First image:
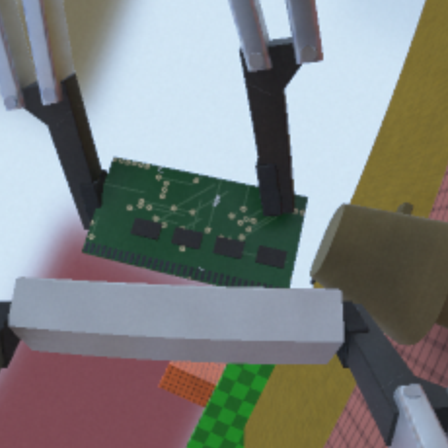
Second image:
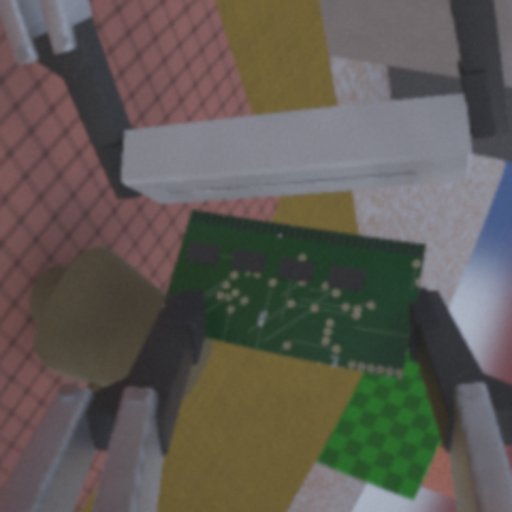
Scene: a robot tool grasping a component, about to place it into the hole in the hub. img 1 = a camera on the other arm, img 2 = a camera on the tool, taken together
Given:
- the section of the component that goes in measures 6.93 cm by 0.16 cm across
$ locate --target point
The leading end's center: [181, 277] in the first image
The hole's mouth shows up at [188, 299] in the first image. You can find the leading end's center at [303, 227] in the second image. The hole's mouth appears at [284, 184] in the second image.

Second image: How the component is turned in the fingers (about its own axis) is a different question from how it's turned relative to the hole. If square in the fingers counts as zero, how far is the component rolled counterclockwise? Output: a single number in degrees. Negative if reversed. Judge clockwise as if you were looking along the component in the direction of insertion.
12
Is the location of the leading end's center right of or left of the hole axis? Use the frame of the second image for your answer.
right
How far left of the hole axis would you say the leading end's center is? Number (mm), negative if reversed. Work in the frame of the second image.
-5.0
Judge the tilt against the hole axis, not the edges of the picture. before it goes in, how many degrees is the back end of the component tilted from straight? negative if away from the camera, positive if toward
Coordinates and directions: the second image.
+6°
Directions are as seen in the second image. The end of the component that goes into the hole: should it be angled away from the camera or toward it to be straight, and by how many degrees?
Toward the camera, 6°
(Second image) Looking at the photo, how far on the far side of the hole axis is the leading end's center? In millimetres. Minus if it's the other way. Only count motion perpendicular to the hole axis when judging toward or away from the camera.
7.2
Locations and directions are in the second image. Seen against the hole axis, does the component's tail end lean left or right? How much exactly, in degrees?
14° left
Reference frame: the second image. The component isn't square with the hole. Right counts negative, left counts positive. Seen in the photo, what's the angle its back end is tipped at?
14°
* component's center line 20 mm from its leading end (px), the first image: [197, 220]
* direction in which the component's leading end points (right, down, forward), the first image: [-0.26, 0.90, -0.34]
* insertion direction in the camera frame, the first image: [-0.07, 0.85, -0.52]
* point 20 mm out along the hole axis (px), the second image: [285, 256]
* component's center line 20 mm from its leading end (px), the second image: [286, 295]
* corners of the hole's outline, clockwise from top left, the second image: [165, 191], [413, 171], [414, 174], [170, 194]
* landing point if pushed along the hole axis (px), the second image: [302, 190]
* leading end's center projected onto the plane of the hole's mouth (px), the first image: [179, 308]
